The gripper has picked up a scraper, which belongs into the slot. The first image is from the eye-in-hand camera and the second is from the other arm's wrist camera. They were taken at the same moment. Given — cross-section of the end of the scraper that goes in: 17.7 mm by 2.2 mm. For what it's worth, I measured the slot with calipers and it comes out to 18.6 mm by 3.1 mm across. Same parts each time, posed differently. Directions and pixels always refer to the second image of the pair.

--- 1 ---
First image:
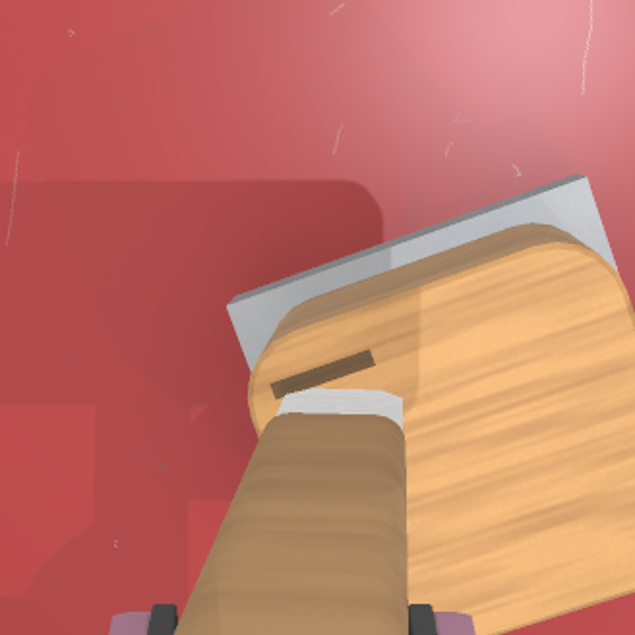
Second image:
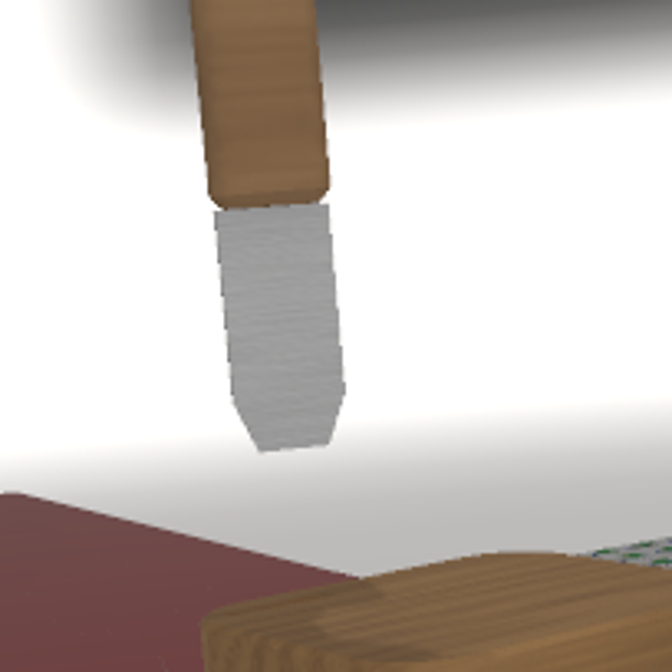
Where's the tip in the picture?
(294, 448)

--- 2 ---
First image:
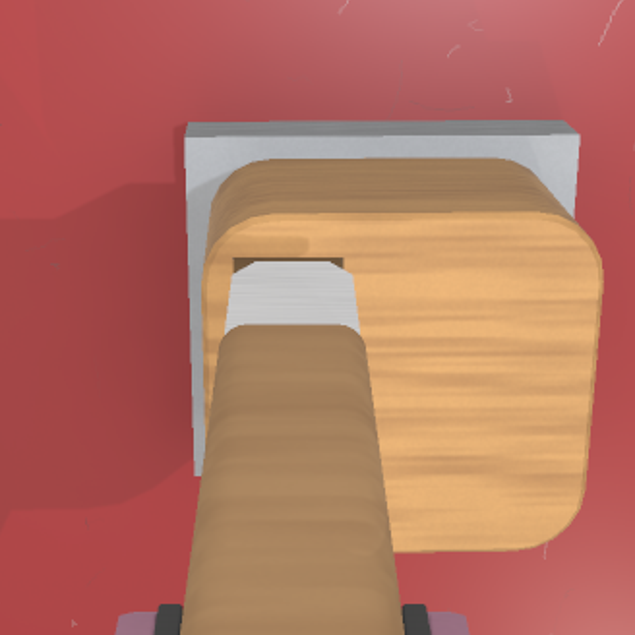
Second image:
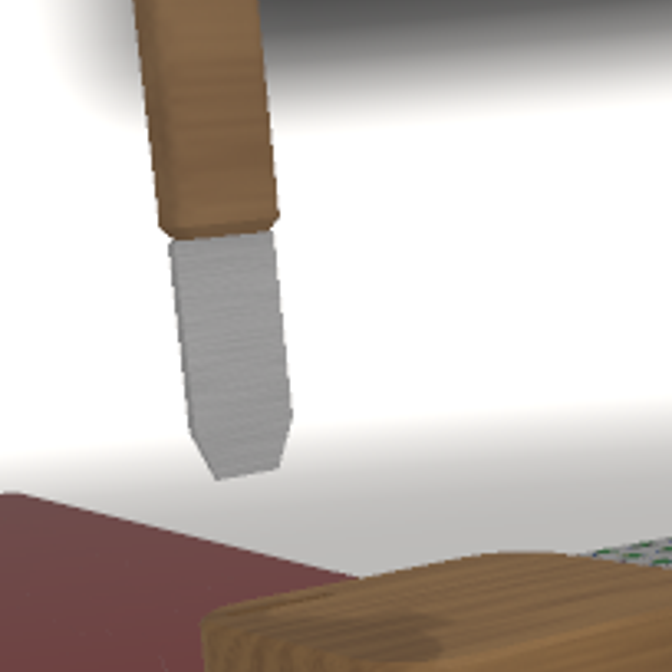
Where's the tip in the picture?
(247, 474)

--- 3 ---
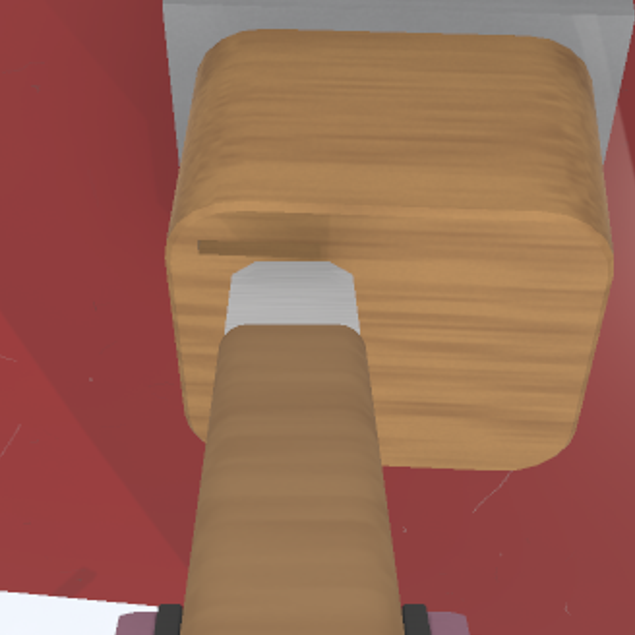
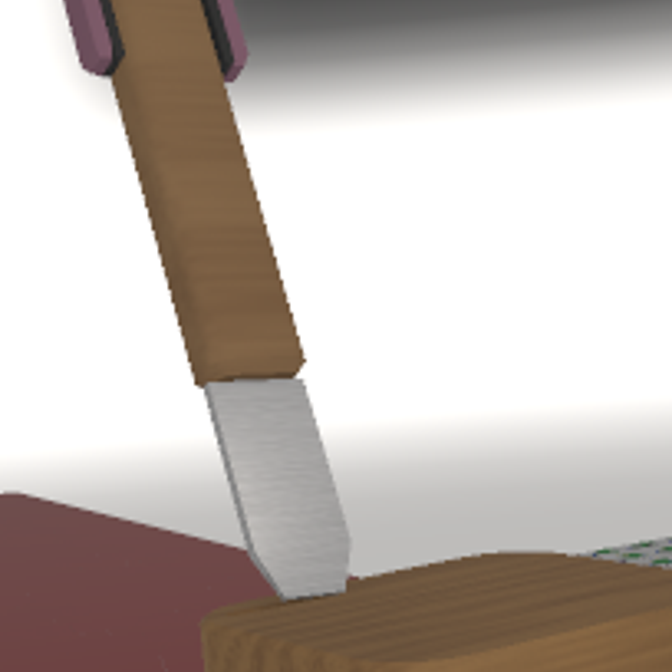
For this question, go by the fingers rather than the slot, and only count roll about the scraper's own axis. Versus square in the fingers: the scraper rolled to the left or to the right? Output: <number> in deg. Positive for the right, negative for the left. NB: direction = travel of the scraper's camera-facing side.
0
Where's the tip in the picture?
(314, 595)

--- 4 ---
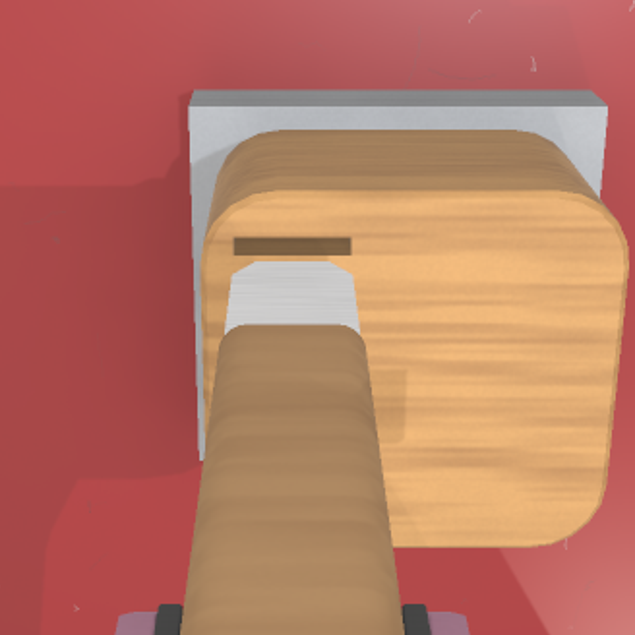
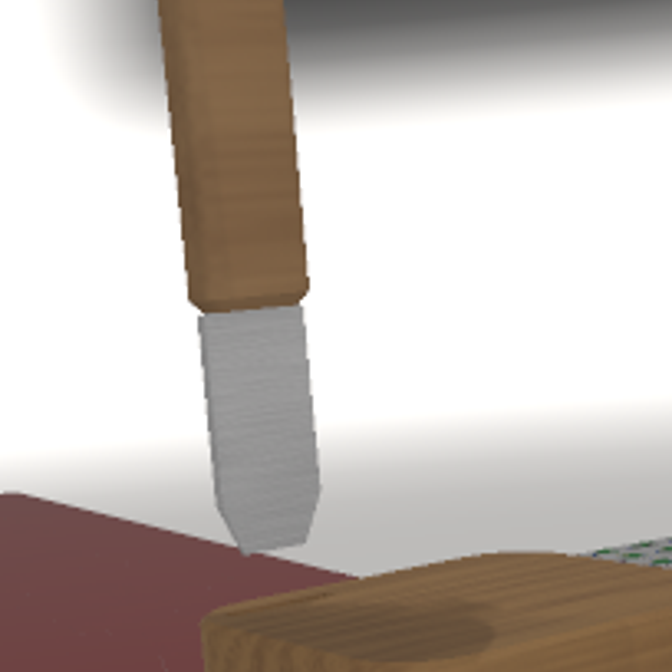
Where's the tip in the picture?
(274, 549)

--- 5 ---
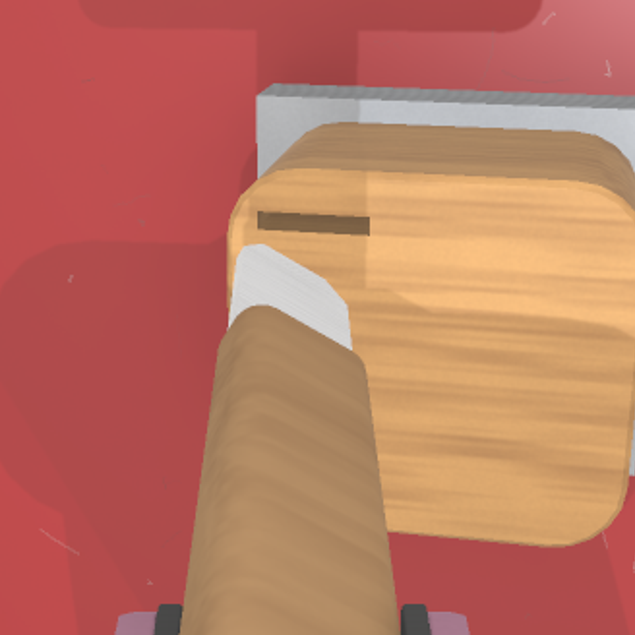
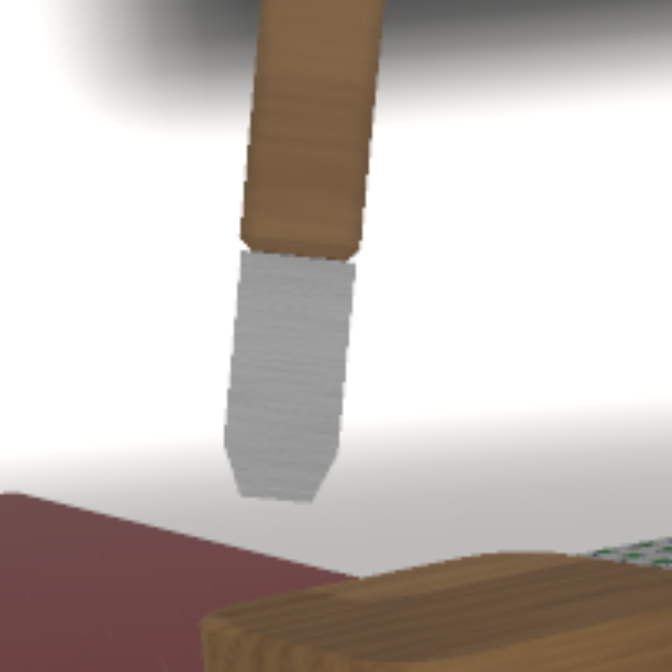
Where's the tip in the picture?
(275, 499)

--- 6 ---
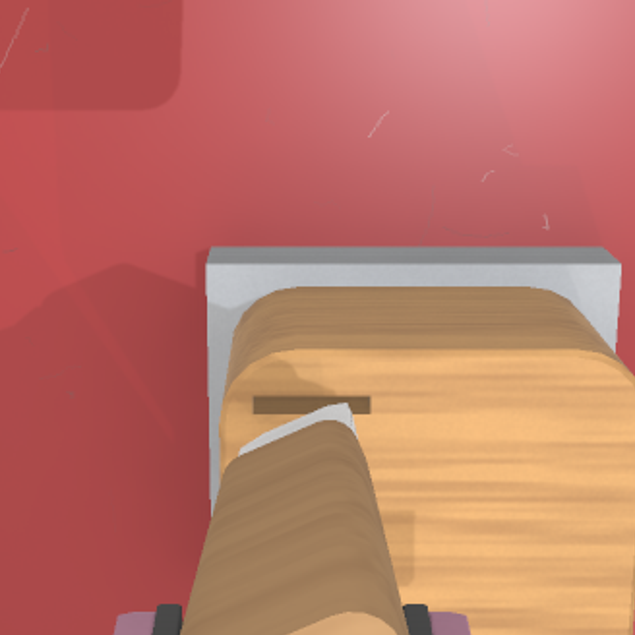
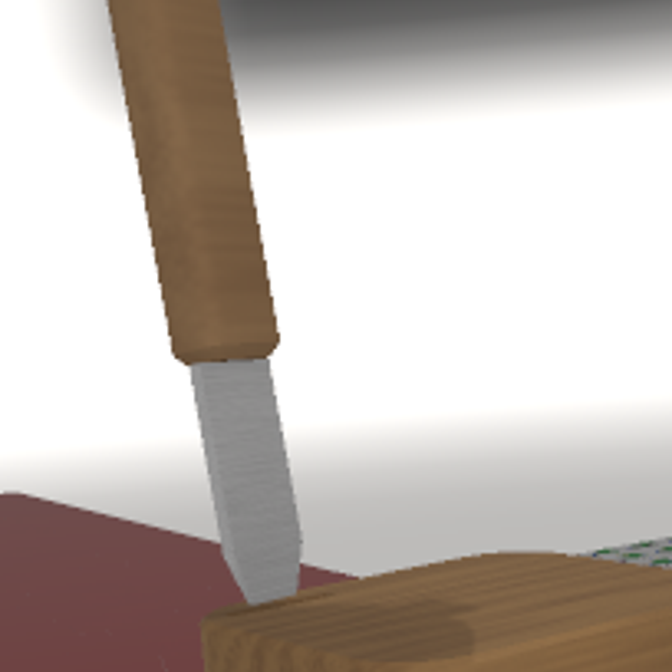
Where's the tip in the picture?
(273, 599)
